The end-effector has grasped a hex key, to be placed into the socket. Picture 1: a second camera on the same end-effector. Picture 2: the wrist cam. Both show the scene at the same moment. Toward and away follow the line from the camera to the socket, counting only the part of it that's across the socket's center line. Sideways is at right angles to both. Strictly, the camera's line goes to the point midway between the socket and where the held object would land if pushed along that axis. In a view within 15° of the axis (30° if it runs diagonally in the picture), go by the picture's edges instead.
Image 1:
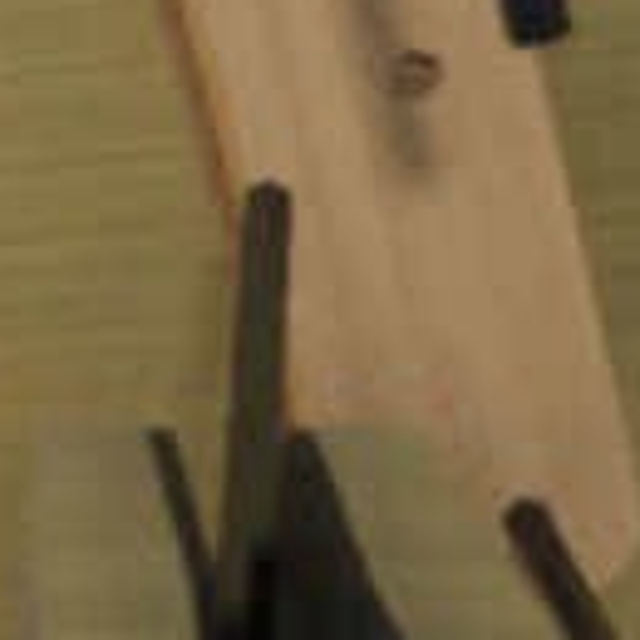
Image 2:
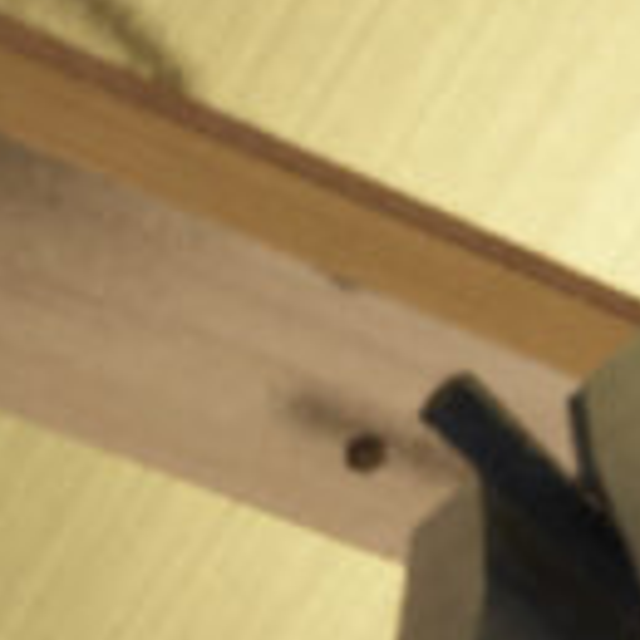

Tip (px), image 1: (268, 200)
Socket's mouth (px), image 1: (416, 74)
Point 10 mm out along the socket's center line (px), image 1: (444, 116)
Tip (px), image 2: (462, 391)
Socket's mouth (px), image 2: (365, 454)
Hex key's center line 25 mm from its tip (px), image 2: (520, 454)
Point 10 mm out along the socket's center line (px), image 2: (377, 499)
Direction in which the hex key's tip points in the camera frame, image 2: [-0.19, -0.29, 0.94]
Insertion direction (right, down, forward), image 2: [-0.13, -0.51, 0.85]
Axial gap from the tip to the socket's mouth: 16.5 mm
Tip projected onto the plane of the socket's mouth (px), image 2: (438, 322)
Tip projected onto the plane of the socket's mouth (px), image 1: (235, 126)
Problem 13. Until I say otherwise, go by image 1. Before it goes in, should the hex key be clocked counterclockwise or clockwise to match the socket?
counterclockwise
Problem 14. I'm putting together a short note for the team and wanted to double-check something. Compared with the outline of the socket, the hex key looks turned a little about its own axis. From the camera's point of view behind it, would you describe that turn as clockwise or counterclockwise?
Clockwise
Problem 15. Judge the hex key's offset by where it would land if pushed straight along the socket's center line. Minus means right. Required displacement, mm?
-17.2 mm
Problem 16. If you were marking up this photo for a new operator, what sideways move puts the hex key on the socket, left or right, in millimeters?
Right, 17.2 mm
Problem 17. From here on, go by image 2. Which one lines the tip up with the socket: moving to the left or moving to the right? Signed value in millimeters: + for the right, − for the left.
-11.7
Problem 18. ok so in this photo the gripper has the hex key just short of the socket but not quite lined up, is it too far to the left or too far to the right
too far to the right
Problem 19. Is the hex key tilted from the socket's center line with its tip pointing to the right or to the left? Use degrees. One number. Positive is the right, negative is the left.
-7
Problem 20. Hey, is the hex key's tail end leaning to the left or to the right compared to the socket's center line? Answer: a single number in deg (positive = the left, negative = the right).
-7
